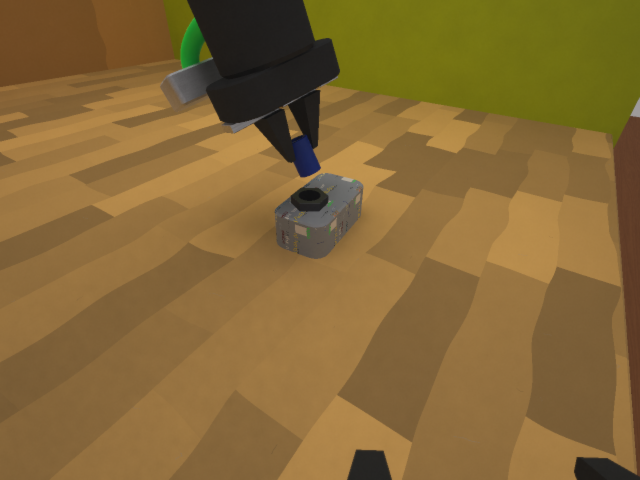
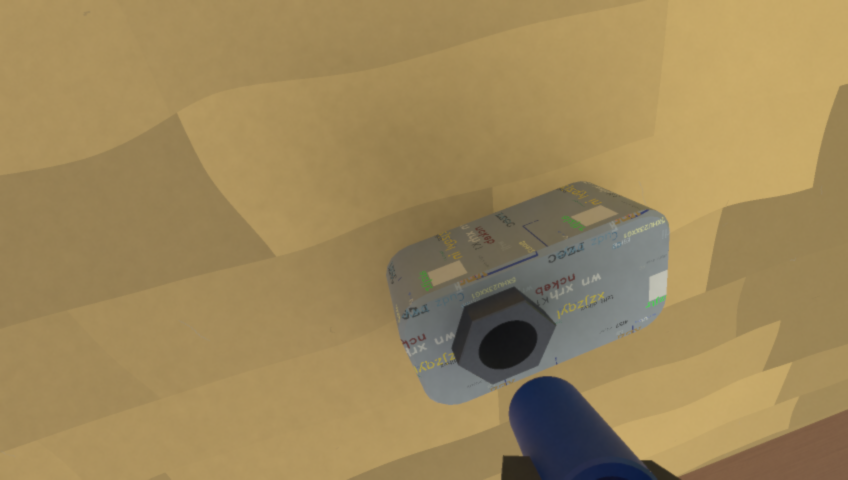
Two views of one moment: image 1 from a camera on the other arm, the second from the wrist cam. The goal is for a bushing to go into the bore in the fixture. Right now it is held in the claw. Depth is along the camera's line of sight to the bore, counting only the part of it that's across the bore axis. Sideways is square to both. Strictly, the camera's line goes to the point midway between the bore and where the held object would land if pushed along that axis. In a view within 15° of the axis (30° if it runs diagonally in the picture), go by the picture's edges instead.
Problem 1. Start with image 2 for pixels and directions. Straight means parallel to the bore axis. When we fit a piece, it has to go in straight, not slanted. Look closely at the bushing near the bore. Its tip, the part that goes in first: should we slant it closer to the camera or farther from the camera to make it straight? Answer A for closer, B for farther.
A
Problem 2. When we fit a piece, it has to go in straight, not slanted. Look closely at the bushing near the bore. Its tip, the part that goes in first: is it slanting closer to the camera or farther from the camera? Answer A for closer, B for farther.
B
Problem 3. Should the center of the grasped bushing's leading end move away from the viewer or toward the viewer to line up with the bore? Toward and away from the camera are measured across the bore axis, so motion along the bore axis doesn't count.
Toward
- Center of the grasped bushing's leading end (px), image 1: (310, 172)
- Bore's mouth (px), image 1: (309, 195)
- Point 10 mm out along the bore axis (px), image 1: (309, 185)
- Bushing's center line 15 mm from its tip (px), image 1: (302, 155)
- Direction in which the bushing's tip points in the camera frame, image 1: [0.40, 0.82, 0.41]
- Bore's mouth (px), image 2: (508, 345)
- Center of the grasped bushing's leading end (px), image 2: (546, 413)
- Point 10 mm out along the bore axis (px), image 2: (523, 370)
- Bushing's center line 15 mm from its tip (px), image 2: (572, 454)
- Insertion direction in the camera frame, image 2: [-0.21, -0.42, 0.88]
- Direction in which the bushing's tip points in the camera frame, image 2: [0.01, -0.05, 1.00]
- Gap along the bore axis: 22.7 mm
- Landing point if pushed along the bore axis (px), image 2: (507, 349)
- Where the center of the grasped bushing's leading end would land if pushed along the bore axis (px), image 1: (310, 195)
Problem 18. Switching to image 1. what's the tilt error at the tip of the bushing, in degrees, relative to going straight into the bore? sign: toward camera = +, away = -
+9°
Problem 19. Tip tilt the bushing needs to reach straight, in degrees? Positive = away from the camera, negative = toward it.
+9°
